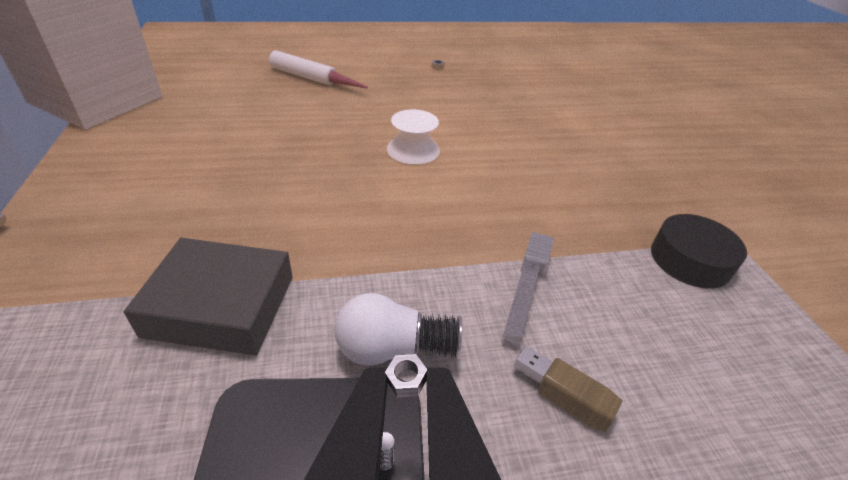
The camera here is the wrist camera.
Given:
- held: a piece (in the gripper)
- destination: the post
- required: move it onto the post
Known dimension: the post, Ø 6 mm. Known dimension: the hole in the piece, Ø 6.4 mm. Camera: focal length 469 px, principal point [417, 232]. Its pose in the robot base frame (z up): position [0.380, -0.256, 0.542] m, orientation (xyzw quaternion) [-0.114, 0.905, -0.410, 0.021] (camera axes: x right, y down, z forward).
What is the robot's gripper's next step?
Tilt the piece's top 5° to the right and 3° further from the camera, pivoting on its lower end. Shift the piece 0.55 cm to the left and 0.31 cm nearer to the camera. Then push it straight on.
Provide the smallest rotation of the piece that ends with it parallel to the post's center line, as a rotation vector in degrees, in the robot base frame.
[4, -5, 0]
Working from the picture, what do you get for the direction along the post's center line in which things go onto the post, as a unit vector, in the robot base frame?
[0.00, 0.00, -1.00]
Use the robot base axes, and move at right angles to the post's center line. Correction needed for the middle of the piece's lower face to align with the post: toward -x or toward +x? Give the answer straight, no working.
+x
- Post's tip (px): [385, 441]
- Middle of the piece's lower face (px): [407, 380]
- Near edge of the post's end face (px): [384, 450]
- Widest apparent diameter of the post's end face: 19 px
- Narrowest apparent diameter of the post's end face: 18 px
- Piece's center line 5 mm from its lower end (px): [406, 371]
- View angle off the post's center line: 24°
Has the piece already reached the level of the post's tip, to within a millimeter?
No
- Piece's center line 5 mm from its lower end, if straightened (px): [407, 370]
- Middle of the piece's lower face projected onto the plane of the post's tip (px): [403, 431]
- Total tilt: 6°
